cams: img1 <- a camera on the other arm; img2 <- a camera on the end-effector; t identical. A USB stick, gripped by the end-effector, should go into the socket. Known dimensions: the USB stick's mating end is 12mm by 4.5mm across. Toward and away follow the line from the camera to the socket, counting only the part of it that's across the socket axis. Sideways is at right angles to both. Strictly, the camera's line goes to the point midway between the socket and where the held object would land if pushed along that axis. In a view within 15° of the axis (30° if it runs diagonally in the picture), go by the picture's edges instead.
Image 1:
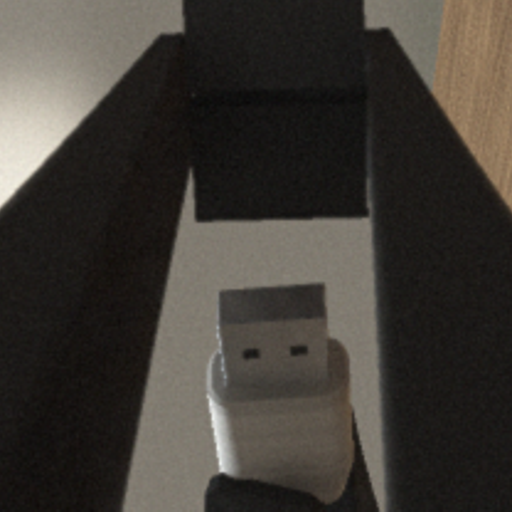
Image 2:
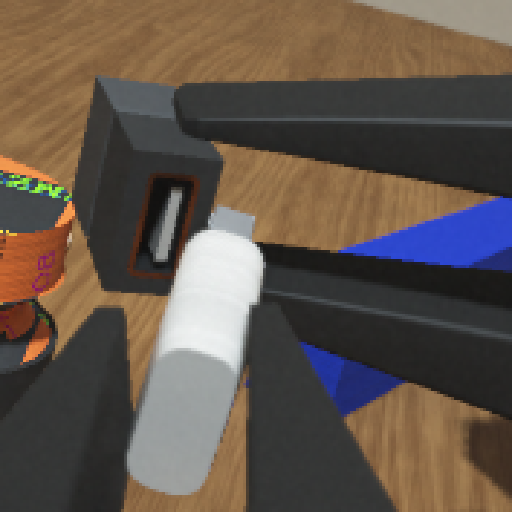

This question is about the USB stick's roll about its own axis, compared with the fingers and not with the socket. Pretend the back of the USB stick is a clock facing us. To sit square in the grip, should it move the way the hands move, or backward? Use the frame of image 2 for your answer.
It should move backward, 18°.
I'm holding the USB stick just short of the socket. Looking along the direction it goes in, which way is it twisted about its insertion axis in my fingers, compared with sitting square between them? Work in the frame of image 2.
Clockwise
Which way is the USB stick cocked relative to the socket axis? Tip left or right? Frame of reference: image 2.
Right
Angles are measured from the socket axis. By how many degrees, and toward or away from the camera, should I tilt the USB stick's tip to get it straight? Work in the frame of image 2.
12 degrees, toward the camera.
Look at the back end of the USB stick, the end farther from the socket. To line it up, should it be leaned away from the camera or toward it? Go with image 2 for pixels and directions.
Away
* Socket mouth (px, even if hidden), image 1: (284, 195)
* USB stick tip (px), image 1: (271, 302)
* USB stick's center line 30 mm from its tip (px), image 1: (286, 454)
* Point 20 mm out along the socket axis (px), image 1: (290, 354)
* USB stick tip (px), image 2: (221, 257)
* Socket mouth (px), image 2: (163, 226)
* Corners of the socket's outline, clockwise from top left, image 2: (154, 176), (194, 181), (172, 274), (132, 271)
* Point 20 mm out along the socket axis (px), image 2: (203, 307)
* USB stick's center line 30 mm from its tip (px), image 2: (189, 389)
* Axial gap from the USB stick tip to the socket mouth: 10.5 mm
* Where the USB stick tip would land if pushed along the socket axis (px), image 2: (199, 218)
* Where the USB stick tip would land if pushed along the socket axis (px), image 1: (267, 214)
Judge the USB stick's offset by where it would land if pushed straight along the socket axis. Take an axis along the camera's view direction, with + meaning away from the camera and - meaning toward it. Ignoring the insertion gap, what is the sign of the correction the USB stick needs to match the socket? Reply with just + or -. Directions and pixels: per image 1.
+
